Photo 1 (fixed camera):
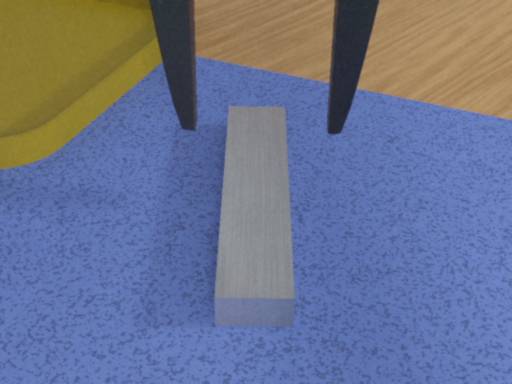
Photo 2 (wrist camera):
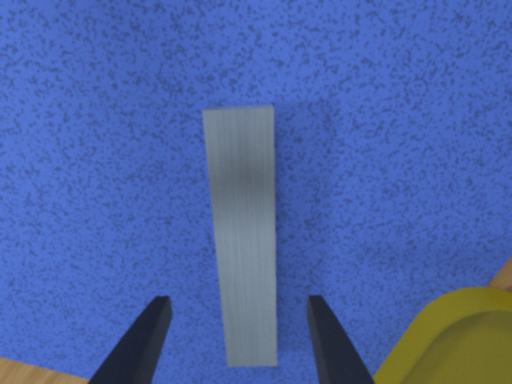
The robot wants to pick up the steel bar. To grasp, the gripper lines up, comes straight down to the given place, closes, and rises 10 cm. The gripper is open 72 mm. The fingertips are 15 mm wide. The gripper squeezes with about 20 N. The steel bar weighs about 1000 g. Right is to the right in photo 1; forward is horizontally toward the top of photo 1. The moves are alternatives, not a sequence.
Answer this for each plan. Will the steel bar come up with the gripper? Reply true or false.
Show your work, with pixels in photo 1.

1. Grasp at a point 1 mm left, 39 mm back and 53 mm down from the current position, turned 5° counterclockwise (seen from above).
Open fingertips: (192, 248) and (323, 245)
Their height above the table: 4 mm
Way in: clear.
The fingers overlap it by 14 mm from their tips.
Width at the pads: 38 mm
Once gripped, the pads press on it head-on.
Weight: about 1000 g
Center of mass: (255, 198), 39 mm horizontally from the middle of where it's gripped
The pads can hold that.
Answer: true

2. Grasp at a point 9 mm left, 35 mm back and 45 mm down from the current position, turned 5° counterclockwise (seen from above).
Open fingertips: (177, 231) and (309, 228)
Their height above the table: 12 mm
Way in: clear.
The fingers overlap it by 6 mm from their tips.
Width at the pads: 38 mm
Once gripped, the pads press on it head-on.
Weight: about 1000 g
Center of mass: (255, 198), 34 mm horizontally from the middle of where it's gripped
The pads can hold that.
Answer: true
